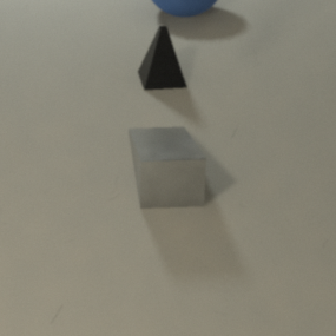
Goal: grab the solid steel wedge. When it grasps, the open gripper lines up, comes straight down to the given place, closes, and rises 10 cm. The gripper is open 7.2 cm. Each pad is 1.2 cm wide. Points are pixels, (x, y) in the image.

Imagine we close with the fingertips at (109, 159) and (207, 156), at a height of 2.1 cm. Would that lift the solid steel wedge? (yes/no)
yes
